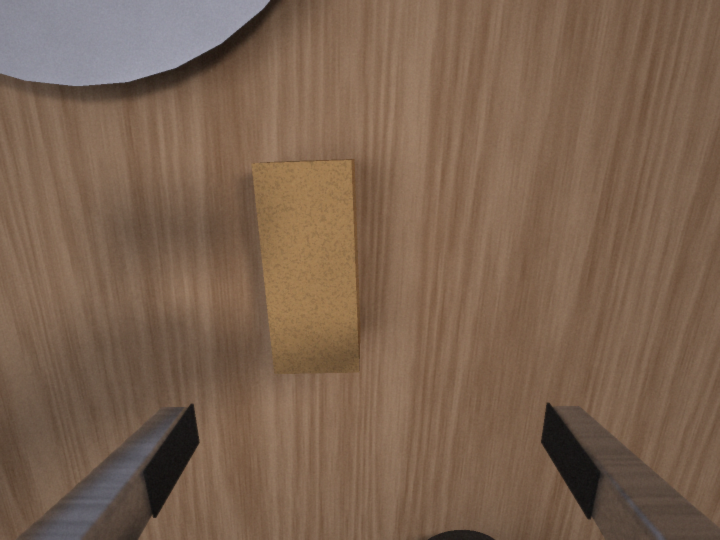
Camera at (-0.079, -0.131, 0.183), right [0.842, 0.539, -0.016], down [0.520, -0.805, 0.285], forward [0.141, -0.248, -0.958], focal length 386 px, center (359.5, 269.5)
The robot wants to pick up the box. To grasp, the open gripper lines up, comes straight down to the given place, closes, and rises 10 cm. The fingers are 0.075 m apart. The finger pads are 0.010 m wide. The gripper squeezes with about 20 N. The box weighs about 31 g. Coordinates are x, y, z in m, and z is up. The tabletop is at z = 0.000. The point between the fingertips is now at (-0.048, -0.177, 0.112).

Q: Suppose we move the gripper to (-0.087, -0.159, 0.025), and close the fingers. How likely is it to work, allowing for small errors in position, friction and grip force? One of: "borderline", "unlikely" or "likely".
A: likely

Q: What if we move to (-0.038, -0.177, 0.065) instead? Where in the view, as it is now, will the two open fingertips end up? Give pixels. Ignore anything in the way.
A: (283, 345) and (506, 344)

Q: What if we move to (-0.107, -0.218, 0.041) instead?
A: (94, 308) and (281, 306)

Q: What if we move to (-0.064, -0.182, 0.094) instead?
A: (165, 358) and (452, 357)
